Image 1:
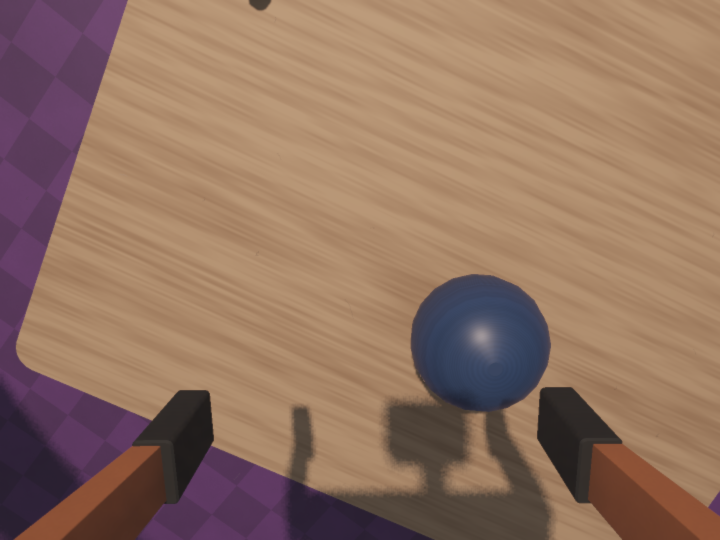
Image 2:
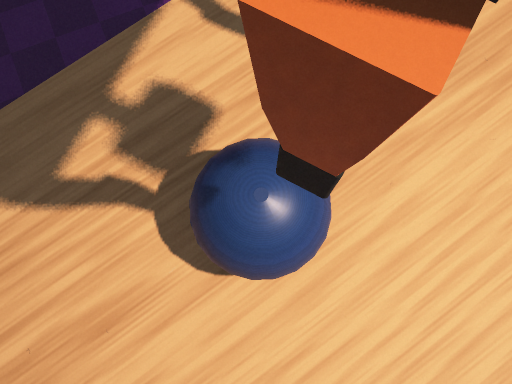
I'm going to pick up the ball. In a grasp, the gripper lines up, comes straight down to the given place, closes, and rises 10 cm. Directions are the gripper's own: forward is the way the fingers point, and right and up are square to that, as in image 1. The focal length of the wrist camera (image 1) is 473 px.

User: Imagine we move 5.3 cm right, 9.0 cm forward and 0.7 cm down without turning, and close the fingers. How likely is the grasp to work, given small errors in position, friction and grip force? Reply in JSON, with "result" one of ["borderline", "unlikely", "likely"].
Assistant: {"result": "borderline"}

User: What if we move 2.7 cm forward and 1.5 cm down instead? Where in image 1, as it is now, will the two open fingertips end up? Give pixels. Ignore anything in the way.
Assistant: (240, 417) and (509, 415)

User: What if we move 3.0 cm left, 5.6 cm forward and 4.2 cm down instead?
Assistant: (194, 440) and (417, 439)

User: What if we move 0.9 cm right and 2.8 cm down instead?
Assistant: (249, 499) and (562, 498)

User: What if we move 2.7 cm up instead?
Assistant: (204, 330) and (543, 326)

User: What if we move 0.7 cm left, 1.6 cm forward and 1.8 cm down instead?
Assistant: (212, 440) and (498, 439)

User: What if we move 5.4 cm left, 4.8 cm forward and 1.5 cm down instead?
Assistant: (123, 391) and (359, 389)

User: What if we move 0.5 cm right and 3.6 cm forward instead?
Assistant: (255, 367) and (516, 365)

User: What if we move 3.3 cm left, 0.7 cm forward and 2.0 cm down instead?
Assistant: (124, 460) and (422, 459)
